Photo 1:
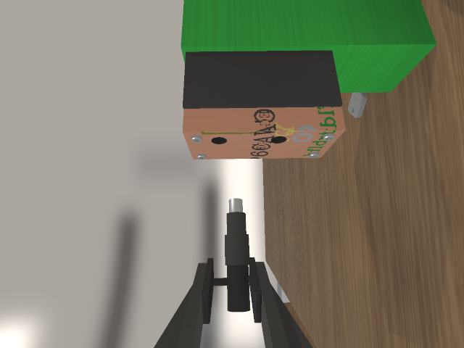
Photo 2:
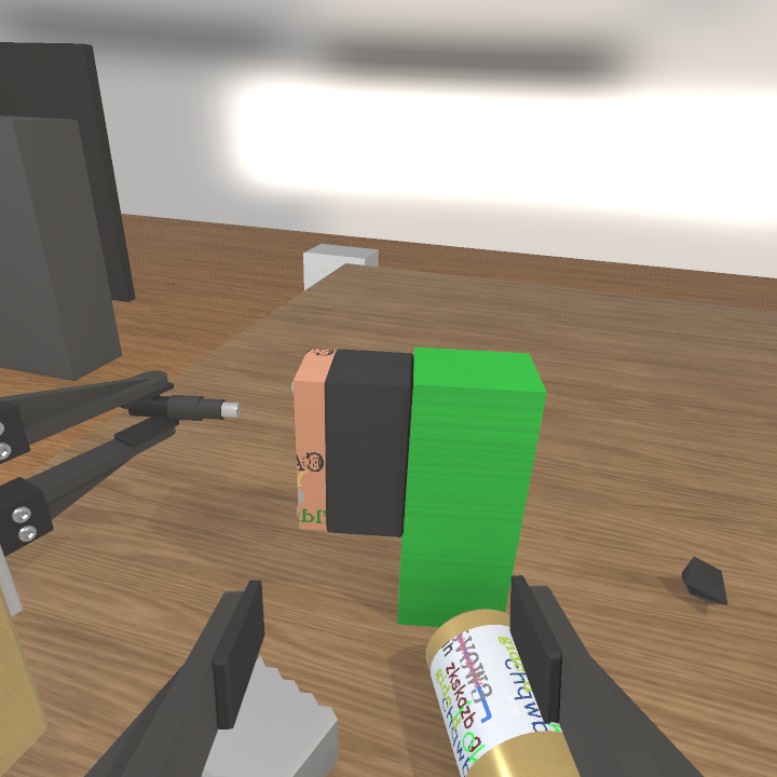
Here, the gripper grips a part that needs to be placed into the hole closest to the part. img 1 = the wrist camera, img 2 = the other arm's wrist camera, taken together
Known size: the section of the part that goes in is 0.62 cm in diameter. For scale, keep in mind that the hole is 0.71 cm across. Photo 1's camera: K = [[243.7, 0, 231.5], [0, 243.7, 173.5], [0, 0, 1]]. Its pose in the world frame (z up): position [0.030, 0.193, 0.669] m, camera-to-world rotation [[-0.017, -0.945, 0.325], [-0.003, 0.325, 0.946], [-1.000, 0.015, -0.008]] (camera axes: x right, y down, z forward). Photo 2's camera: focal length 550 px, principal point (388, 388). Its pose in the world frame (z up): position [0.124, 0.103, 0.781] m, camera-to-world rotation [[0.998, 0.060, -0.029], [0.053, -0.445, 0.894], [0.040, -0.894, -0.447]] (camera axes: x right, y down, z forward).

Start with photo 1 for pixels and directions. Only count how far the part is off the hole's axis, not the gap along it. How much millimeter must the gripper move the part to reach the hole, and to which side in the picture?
7.4 mm to the left
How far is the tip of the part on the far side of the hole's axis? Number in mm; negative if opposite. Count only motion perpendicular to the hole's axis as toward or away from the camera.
6.0
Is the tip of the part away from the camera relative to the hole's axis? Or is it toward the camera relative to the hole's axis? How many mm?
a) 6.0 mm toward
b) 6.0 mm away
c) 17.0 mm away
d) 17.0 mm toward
b
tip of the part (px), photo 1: (235, 199)
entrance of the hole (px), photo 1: (219, 140)
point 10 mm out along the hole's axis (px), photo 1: (219, 160)
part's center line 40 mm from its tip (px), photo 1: (238, 297)
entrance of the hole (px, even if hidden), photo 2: (299, 405)
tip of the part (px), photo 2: (238, 410)
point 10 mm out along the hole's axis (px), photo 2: (274, 404)
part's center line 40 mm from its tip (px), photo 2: (143, 405)
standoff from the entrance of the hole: 27.1 mm
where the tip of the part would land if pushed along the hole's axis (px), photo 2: (302, 414)
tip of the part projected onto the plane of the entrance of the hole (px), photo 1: (234, 146)
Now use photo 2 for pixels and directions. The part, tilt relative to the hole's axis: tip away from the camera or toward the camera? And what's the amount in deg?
away, 1 degree
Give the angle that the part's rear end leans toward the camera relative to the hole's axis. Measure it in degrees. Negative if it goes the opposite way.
1
